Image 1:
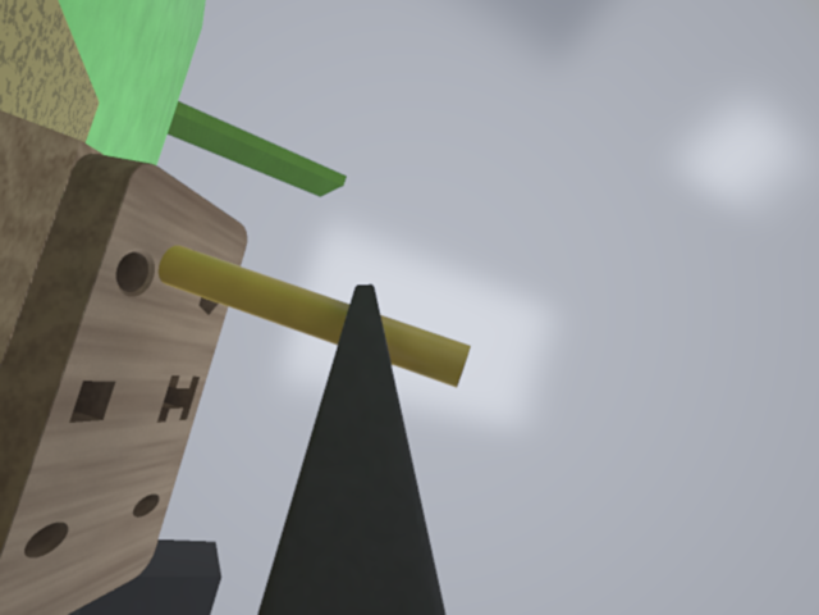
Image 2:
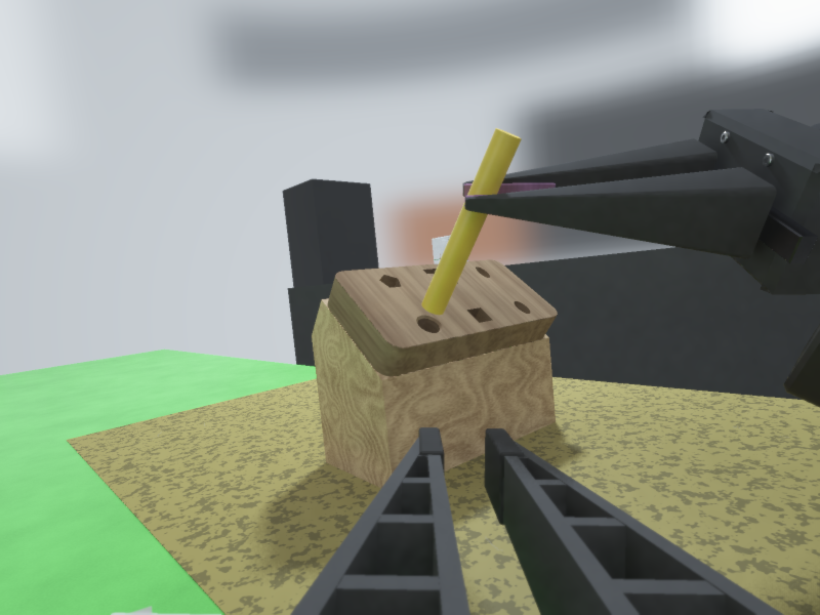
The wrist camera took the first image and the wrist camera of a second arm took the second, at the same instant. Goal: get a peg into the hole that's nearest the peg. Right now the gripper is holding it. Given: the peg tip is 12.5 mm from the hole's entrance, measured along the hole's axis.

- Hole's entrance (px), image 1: (136, 272)
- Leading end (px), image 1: (173, 265)
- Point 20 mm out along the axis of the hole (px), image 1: (194, 286)
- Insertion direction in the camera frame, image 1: [-0.96, -0.21, 0.19]
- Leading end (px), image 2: (432, 308)
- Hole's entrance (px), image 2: (429, 324)
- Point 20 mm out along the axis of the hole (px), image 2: (442, 293)
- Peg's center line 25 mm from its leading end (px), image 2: (451, 265)
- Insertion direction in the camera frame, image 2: [-0.32, 0.78, 0.54]
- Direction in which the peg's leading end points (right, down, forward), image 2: [-0.35, 0.83, 0.43]
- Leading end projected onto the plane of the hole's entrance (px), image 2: (424, 327)
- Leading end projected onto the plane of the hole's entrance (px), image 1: (137, 256)
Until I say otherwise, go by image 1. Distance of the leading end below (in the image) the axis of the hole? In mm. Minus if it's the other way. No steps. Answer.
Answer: -4.7
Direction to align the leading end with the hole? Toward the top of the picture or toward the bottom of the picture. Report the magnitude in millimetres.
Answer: 4.7 mm down
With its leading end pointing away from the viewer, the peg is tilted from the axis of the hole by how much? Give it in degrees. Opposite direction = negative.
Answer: -4
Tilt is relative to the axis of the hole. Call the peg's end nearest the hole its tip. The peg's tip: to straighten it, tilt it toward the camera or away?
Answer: Away, by 4°.
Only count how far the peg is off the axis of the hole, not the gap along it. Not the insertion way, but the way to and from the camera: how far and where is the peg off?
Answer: 1.2 mm too close to the camera
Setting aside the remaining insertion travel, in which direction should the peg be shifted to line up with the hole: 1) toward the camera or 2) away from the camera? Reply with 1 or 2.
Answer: 2
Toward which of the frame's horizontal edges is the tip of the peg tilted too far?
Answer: Toward the top edge
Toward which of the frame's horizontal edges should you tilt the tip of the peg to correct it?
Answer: Toward the bottom edge
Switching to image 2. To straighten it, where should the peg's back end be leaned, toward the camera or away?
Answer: It should be leaned toward the camera.
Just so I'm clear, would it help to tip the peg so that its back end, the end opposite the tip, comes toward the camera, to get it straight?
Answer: Yes
